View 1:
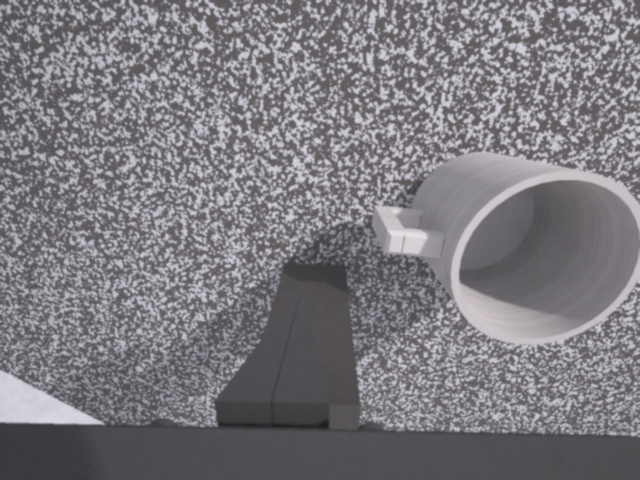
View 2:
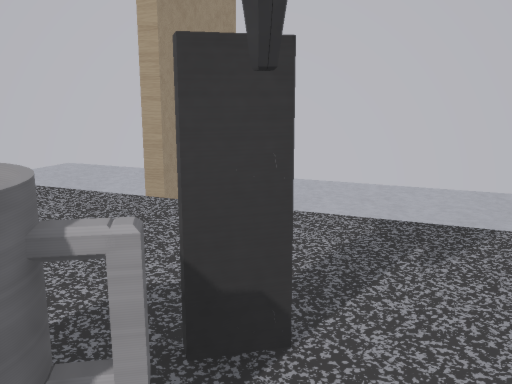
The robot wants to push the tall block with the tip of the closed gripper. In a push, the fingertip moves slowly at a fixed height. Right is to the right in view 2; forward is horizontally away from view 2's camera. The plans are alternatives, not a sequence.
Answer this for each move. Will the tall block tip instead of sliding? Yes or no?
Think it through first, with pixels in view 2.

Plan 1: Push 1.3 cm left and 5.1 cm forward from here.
Center of mass: (235, 200)
Path: (263, 70) to (228, 76)
The push is 11.0 cm up, and the edge of the base is 0.7 cm past the center of mass.
Tipping takes table friction over about 0.1, and most tables have more.
Answer: Yes

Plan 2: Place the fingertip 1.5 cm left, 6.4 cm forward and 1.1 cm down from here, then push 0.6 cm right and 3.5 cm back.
Center of mass: (235, 200)
Path: (227, 104) to (237, 106)
The push is 9.9 cm up, and the edge of the base is 0.7 cm past the center of mass.
Tipping takes table friction over about 0.1, and most tables have more.
Answer: Yes
